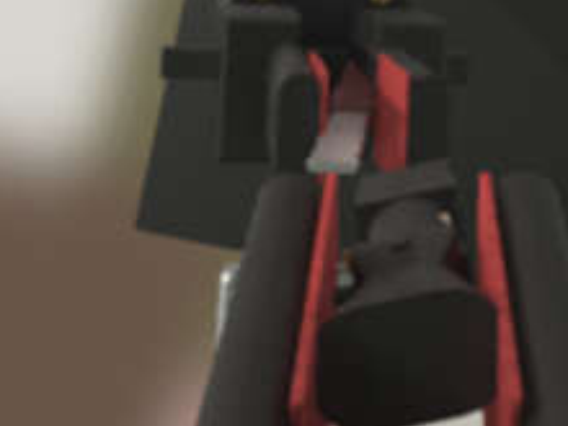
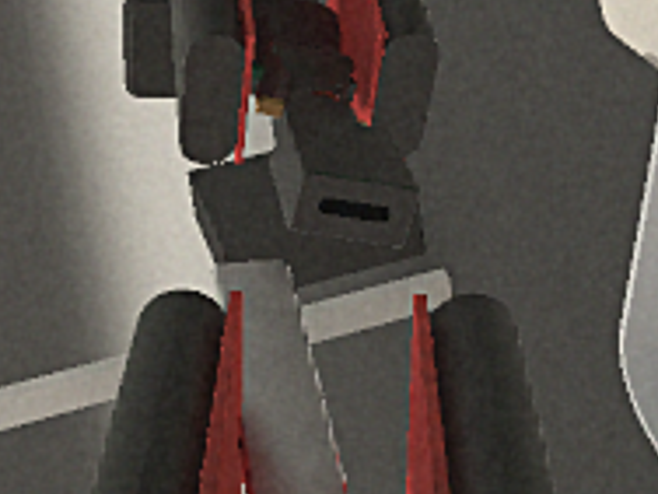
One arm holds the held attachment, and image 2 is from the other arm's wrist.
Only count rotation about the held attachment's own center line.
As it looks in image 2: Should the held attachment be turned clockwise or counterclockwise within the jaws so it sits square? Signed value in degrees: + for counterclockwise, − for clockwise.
12
